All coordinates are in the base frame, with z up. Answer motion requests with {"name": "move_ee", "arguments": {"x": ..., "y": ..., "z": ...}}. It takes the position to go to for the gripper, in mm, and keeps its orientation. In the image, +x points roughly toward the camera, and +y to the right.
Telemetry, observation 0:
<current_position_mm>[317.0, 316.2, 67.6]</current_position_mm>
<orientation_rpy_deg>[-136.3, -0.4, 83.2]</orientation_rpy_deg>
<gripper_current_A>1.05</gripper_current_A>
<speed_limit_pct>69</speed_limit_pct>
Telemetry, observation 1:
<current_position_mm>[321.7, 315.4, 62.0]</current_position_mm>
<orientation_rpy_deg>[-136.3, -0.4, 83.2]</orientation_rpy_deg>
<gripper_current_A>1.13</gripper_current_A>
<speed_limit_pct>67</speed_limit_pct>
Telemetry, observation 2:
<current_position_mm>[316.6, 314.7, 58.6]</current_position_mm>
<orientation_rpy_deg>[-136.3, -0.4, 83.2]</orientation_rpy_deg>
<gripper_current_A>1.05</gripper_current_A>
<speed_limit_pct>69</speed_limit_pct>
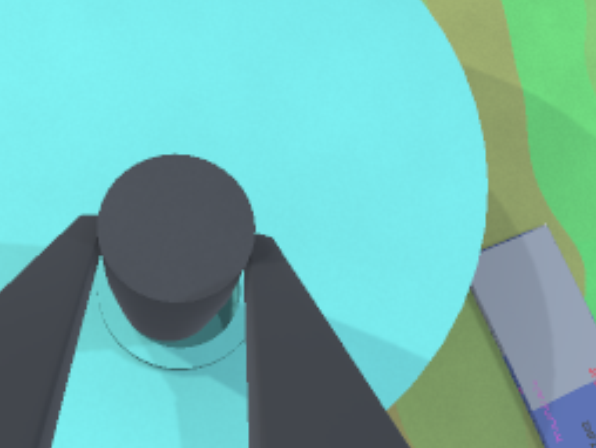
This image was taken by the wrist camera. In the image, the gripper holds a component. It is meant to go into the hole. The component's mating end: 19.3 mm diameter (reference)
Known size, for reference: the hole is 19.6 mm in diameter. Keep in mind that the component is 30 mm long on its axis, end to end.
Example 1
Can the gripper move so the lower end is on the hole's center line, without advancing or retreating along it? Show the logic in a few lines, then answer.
Now at [316.6, 314.7, 58.6]
Move by [-1.4, 1.9, 0.0]
x: 316.6 - 1.4 = 315.2
y: 314.7 + 1.9 = 316.6
z: 58.6 + 0.0 = 58.6
Answer: {"name": "move_ee", "arguments": {"x": 315.2, "y": 316.6, "z": 58.6}}
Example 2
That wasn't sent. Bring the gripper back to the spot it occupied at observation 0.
{"name": "move_ee", "arguments": {"x": 317.0, "y": 316.2, "z": 67.6}}
